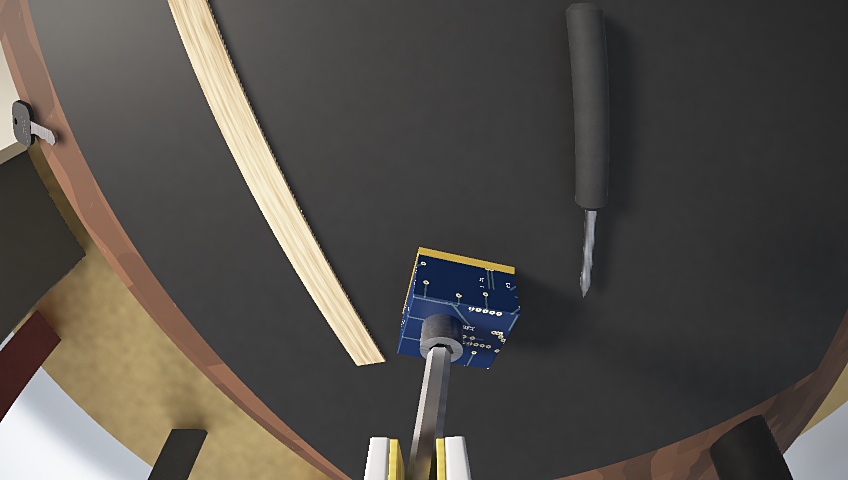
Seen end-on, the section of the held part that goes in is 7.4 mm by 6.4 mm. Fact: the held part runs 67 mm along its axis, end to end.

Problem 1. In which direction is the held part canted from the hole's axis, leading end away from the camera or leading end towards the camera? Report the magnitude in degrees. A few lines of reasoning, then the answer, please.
If it were straight, the held part would be seen about 53° from end-on
It's seen about 47° from end-on
Its back end leans 53 - 47 = 6° towards the camera, so its leading end points away from the camera
So: Away, 6 deg
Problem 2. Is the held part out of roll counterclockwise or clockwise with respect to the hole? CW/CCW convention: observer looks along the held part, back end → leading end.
Counterclockwise
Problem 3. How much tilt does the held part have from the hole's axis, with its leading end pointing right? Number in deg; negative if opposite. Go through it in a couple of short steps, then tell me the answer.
Leading end at [439, 353]
30 mm back along its center line: [428, 435]
If it were straight, that would be at [434, 440]
The difference has a component of 6.8 px left
At about 3.87 px/mm, that's 6.8 / 3.87 = 1.8 mm
Its back end leans asin(1.8 / 30) = 3° that way, so its leading end points right
So: 3
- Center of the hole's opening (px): [441, 350]
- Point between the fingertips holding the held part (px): [419, 453]
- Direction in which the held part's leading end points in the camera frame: [0.13, -0.48, 0.87]
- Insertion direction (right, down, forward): [0.07, -0.57, 0.82]
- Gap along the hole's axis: 1.5 mm
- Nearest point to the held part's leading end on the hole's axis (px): [441, 354]
